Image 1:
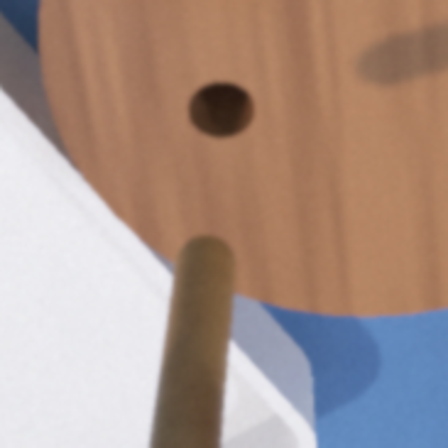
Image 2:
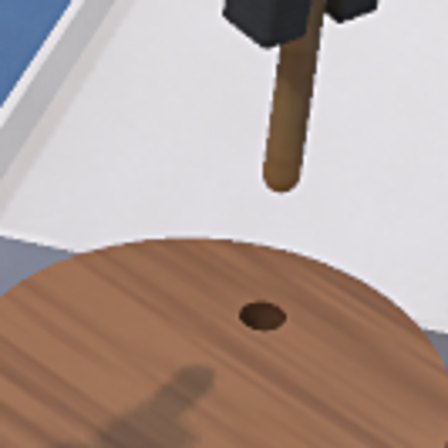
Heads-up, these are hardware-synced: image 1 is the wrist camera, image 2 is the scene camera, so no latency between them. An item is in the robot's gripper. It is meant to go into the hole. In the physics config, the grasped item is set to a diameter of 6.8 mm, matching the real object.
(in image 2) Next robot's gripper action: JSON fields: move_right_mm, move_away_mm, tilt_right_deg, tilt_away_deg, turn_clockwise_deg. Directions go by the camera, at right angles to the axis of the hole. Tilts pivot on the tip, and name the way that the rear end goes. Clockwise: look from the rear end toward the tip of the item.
{"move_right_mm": -1.0, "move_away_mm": -0.9, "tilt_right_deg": -2, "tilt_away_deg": -2, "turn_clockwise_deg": 0}
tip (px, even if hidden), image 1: (207, 247)
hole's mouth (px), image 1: (221, 110)
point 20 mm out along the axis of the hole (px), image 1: (220, 207)
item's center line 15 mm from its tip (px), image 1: (196, 342)
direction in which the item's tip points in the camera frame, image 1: [0.01, -0.42, 0.91]
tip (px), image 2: (279, 189)
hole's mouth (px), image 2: (262, 316)
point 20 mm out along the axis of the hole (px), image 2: (270, 225)
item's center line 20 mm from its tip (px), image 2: (293, 92)
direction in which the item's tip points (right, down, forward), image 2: [-0.13, 0.90, 0.42]
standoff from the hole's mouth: 27.0 mm
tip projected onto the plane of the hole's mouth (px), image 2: (268, 313)
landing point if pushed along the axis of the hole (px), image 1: (210, 110)
